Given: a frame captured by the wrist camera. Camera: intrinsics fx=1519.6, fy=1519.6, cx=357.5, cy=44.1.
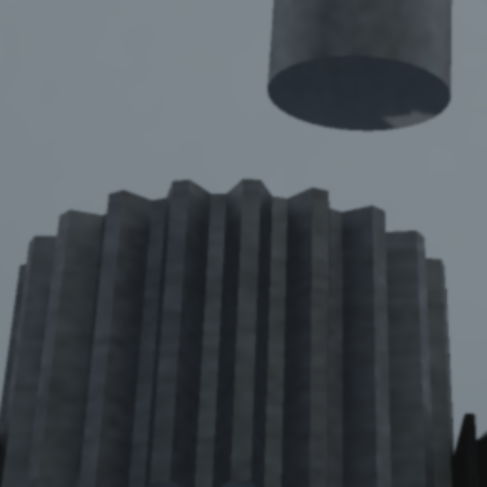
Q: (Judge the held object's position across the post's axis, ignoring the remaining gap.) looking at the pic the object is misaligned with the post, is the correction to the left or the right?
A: to the right
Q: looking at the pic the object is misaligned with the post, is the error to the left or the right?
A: to the left
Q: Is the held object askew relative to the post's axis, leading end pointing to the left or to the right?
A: left
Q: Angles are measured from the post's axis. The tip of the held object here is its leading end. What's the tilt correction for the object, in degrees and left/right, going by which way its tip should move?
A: 2° right
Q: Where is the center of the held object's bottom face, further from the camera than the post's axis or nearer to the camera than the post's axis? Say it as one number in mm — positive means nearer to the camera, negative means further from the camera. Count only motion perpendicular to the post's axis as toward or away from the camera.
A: -4.2
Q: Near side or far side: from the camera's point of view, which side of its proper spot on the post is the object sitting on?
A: Far side
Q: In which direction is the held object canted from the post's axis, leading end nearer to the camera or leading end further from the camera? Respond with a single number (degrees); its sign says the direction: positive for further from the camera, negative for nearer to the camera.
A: 10
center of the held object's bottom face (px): [234, 288]
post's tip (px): [359, 95]
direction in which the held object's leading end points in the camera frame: [-0.01, -0.81, 0.59]
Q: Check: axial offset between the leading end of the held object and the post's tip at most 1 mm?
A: no
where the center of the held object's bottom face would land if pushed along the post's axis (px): [248, 112]
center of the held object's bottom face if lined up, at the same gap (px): [351, 276]
